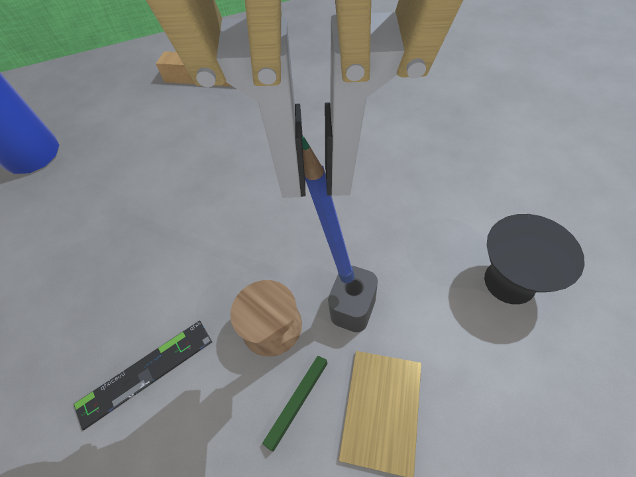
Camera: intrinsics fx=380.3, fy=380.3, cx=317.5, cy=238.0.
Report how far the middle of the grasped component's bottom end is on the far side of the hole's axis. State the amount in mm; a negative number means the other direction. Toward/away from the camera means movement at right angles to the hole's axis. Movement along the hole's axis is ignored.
-2.3
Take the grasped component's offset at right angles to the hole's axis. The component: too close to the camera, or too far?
Too close
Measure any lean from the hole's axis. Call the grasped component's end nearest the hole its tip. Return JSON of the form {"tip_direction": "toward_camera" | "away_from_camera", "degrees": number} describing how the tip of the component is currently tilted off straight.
{"tip_direction": "away_from_camera", "degrees": 3}
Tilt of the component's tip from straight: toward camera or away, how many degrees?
Away, 3°
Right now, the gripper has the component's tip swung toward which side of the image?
Right
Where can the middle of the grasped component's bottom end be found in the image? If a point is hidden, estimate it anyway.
x=347, y=277
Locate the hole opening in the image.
x=353, y=287
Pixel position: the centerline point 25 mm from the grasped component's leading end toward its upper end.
x=341, y=258
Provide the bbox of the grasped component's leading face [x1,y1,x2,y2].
[341, 272, 352, 282]
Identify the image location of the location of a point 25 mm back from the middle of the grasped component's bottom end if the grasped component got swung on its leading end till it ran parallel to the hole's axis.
x=346, y=256
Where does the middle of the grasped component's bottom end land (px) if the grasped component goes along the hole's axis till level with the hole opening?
x=347, y=290
